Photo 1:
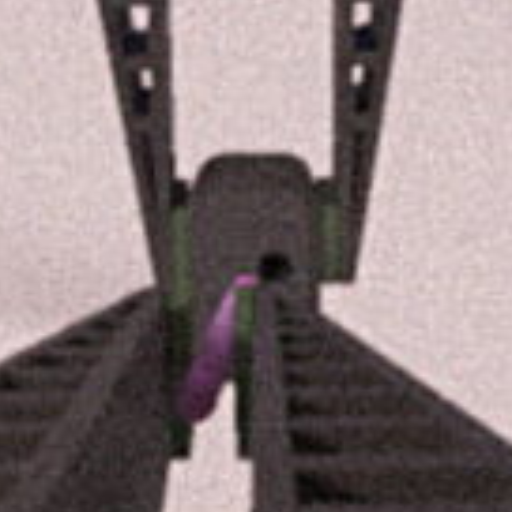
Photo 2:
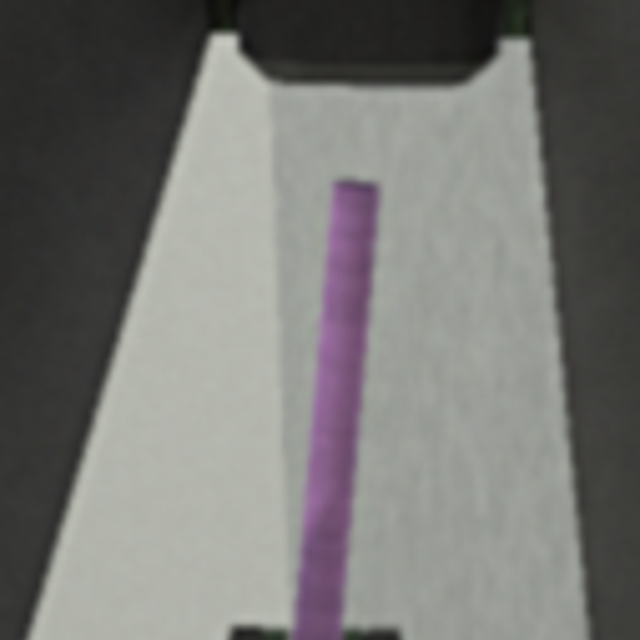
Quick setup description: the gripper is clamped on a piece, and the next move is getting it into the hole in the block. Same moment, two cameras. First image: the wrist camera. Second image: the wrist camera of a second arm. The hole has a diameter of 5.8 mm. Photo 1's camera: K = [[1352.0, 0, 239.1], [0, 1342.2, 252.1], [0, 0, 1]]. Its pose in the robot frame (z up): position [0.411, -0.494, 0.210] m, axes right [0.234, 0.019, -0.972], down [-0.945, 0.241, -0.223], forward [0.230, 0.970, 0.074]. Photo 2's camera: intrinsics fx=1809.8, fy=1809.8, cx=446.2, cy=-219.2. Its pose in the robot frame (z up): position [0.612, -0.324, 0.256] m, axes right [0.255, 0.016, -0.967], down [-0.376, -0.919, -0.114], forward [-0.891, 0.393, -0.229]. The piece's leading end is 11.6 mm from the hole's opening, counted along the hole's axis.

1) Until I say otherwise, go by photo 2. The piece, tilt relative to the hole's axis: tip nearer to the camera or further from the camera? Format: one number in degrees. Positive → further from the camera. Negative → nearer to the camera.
3

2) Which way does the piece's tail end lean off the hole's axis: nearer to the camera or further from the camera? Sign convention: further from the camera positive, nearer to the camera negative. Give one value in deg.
-3

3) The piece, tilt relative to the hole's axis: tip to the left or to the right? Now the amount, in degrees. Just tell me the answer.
right, 4°

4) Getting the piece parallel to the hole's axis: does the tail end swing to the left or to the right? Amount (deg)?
right, 4°

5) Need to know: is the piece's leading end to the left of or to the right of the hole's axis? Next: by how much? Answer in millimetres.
left, 4.5 mm

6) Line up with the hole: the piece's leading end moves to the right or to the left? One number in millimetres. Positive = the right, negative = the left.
4.5

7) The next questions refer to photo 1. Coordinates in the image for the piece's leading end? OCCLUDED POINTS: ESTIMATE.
(246,289)

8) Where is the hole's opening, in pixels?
(275,268)

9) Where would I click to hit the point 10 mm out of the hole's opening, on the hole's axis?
(276,282)

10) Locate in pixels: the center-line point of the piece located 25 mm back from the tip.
(232,321)

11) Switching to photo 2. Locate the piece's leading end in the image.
(357,185)

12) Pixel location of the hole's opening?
(409,57)

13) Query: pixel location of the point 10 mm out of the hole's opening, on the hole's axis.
(407,169)

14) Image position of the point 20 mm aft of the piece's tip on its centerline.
(337,410)

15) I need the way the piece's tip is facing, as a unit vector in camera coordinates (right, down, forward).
[0.09, -1.00, 0.02]

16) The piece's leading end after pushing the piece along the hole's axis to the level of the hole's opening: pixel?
(359,55)

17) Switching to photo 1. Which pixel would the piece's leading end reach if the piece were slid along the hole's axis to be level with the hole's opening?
(247,273)
